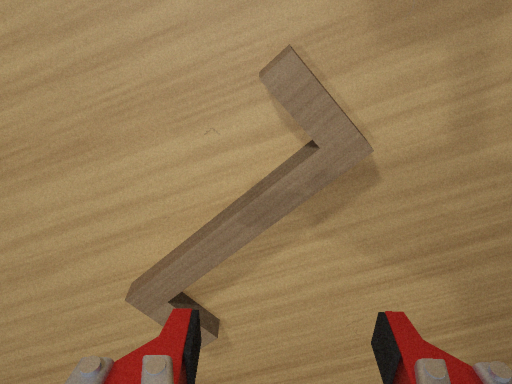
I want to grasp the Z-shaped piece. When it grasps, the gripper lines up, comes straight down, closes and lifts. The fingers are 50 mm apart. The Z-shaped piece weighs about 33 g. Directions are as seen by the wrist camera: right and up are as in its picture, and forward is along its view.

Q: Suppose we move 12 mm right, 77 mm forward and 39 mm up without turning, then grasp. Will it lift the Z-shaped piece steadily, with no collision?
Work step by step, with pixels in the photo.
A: Open fingertips: [247, 190] and [349, 191]
Their height above the table: 5 mm
Way in: a finger hits the Z-shaped piece at [244, 209].
Answer: No

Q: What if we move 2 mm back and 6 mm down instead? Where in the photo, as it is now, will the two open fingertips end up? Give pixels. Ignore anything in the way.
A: [199, 346] and [376, 349]

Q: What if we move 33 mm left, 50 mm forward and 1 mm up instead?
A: [138, 280] and [257, 281]

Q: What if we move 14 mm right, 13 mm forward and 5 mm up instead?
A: [249, 296] and [404, 298]

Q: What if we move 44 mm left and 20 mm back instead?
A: [2, 354] and [214, 357]
